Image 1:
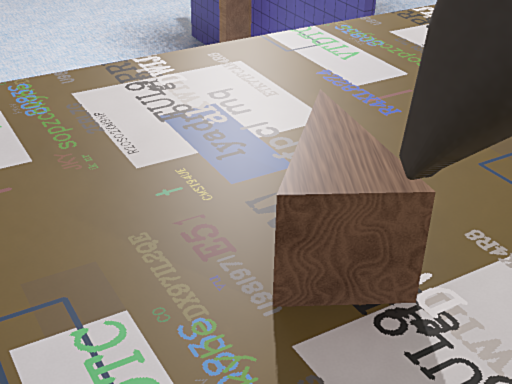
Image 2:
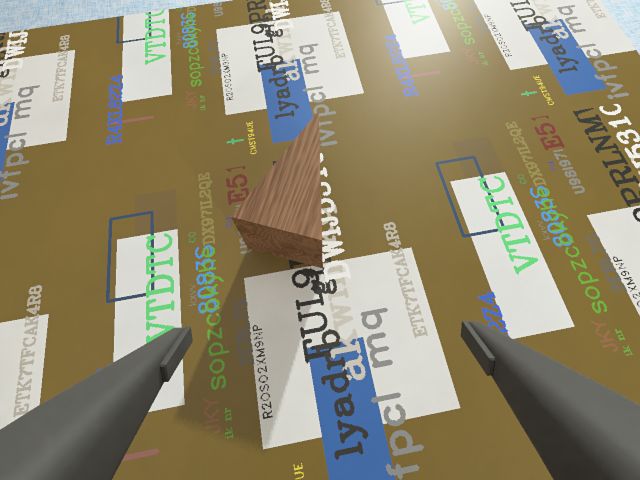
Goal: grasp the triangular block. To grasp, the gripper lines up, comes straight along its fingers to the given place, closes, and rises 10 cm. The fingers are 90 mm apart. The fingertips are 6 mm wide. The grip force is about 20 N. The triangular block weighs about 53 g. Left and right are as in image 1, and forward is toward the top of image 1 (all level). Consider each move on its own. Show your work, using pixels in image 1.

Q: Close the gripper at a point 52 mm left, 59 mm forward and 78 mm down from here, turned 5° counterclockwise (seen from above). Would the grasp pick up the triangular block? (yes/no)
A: Open fingertips: [198, 288] and [426, 224]
Their height above the table: 12 mm
Way in: clear.
The fingers overlap it by 40 mm from their tips.
Width at the pads: 47 mm
Once gripped, the pads press on it head-on.
Weight: about 53 g
Center of mass: [337, 207]
The pads can hold that.
Answer: yes

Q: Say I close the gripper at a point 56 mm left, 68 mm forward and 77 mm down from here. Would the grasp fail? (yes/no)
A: Open fingertips: [186, 261] and [418, 212]
Their height above the table: 14 mm
Way in: clear.
The fingers overlap it by 43 mm from their tips.
Width at the pads: 46 mm
Once gripped, the pads press on it head-on.
Weight: about 53 g
Center of mass: [337, 207]
The pads can hold that.
Answer: no

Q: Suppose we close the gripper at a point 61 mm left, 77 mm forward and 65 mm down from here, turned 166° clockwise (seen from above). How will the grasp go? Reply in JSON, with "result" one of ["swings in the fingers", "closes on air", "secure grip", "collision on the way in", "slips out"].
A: Open fingertips: [183, 234] and [385, 160]
Their height above the table: 25 mm
Way in: clear.
The fingers overlap it by 27 mm from their tips.
Width at the pads: 27 mm
Once gripped, the pads press on it about 15° from head-on.
Weight: about 53 g
Center of mass: [337, 207]
The pads can hold that.
Answer: {"result": "secure grip"}

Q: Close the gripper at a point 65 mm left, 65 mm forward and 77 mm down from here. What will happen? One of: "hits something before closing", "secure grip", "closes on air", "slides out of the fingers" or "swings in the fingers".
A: Open fingertips: [156, 266] and [394, 216]
Their height above the table: 14 mm
Way in: clear.
The fingers overlap it by 42 mm from their tips.
Width at the pads: 47 mm
Once gripped, the pads press on it head-on.
Weight: about 53 g
Center of mass: [337, 207]
The pads can hold that.
Answer: secure grip

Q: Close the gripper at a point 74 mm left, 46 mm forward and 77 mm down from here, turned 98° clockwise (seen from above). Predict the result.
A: Open fingertips: [232, 201] and [293, 373]
Their height above the table: 14 mm
Way in: clear.
Between the pads: nothing. They close 4 mm to the side of it.
Answer: The fingers miss it, and close on air.

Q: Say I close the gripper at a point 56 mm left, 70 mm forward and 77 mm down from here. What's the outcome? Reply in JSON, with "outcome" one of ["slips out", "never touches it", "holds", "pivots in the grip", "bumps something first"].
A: Open fingertips: [184, 256] and [415, 209]
Their height above the table: 14 mm
Way in: clear.
The fingers overlap it by 43 mm from their tips.
Width at the pads: 45 mm
Once gripped, the pads press on it head-on.
Weight: about 53 g
Center of mass: [337, 207]
The pads can hold that.
Answer: {"outcome": "holds"}
